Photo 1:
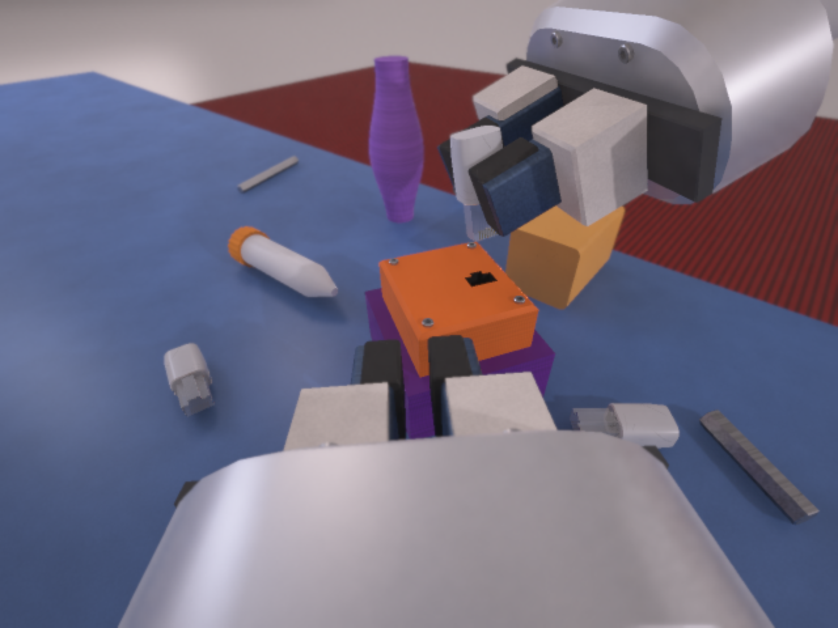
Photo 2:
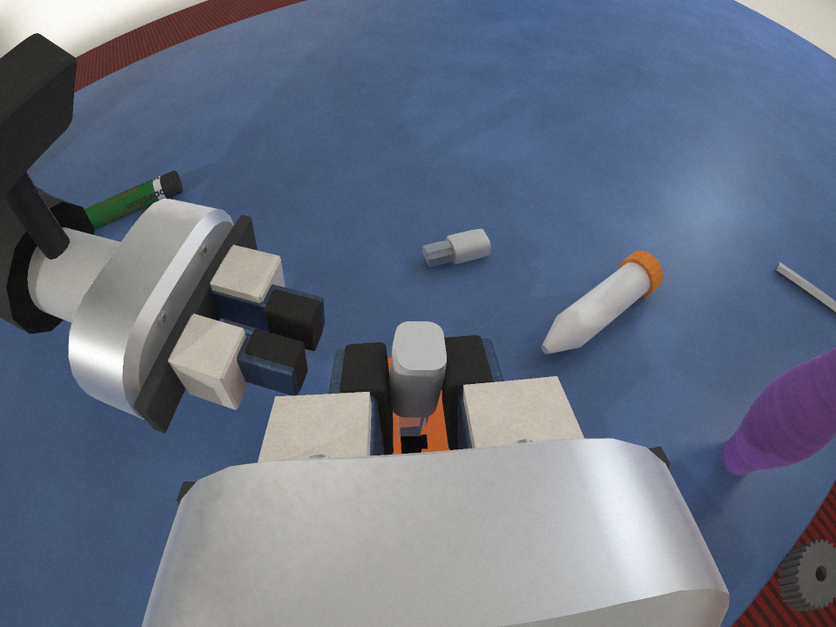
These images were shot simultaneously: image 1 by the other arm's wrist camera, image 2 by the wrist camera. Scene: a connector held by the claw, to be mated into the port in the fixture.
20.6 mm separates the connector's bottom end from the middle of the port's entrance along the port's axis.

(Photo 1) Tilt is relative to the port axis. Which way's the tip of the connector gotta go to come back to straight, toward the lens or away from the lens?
Away

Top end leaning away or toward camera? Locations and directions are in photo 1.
away

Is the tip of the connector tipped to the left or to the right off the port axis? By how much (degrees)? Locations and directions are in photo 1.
10° right
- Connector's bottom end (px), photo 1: [484, 235]
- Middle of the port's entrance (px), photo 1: [481, 279]
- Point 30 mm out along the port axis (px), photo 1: [487, 212]
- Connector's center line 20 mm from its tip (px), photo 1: [479, 183]
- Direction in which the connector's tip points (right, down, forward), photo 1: [0.18, 0.81, 0.56]
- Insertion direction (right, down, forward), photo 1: [0.02, 0.76, 0.65]
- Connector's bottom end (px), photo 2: [407, 419]
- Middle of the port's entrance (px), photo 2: [410, 442]
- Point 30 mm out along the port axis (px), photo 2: [406, 407]
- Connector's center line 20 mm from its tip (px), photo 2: [414, 383]
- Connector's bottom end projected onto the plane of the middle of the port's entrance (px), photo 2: [410, 442]
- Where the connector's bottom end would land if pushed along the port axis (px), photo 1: [480, 279]
